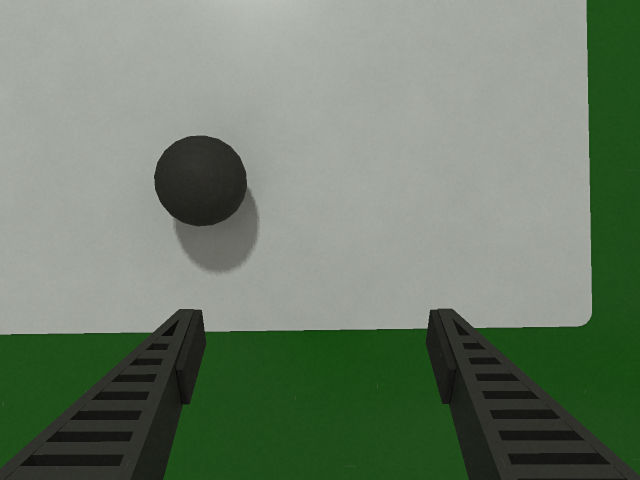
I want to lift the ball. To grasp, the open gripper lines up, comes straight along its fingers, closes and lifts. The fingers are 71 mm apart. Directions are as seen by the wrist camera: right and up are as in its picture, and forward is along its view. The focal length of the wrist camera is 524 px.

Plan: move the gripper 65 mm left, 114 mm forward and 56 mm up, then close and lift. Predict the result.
It's held firmly, and lifts cleanly.

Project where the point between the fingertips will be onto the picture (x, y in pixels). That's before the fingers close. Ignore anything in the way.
(196, 187)

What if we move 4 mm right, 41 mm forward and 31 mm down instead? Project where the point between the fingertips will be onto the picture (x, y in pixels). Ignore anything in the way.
(328, 386)

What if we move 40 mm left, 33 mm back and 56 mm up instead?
(157, 128)
